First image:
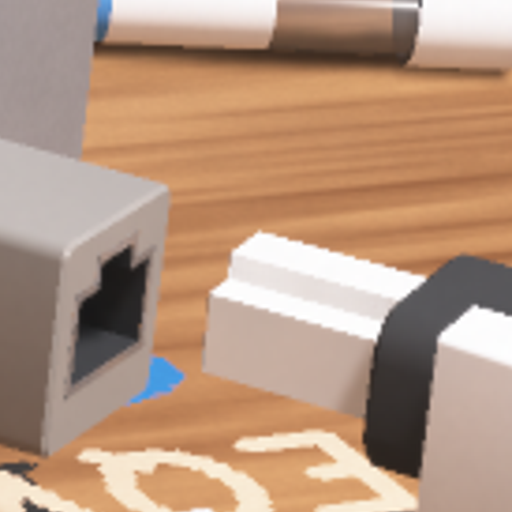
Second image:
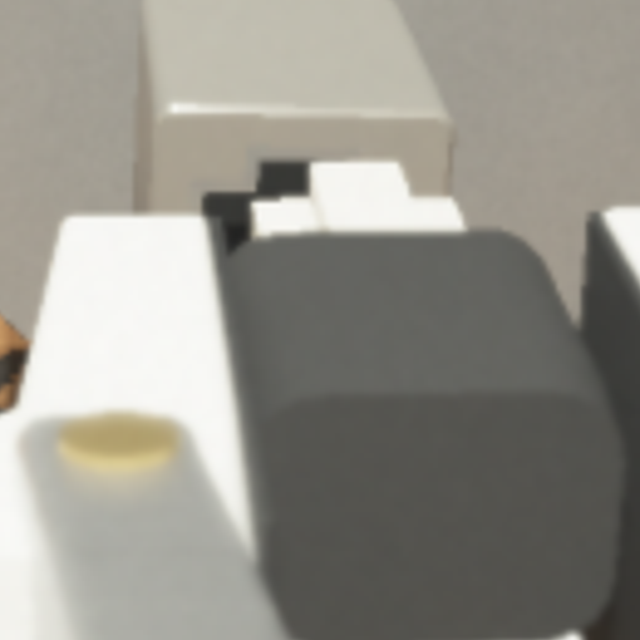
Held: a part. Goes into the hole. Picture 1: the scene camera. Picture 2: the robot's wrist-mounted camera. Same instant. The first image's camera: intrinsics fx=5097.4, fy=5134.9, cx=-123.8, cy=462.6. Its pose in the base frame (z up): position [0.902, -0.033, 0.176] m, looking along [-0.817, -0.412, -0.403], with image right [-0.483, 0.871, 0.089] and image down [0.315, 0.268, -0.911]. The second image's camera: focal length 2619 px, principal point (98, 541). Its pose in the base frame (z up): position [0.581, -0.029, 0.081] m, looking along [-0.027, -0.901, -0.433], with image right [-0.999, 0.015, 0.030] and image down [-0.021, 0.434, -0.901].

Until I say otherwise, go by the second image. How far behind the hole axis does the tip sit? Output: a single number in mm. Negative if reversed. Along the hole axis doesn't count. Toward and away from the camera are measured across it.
-2.4
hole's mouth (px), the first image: (109, 321)
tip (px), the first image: (236, 307)
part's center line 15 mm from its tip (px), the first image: (412, 357)
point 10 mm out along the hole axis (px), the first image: (224, 354)
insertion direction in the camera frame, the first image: [-0.87, -0.27, 0.41]
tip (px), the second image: (350, 252)
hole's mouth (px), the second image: (297, 248)
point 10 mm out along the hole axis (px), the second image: (311, 305)
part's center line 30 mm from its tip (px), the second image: (412, 458)
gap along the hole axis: 9.6 mm
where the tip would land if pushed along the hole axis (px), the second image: (334, 200)
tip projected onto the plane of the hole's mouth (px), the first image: (126, 275)
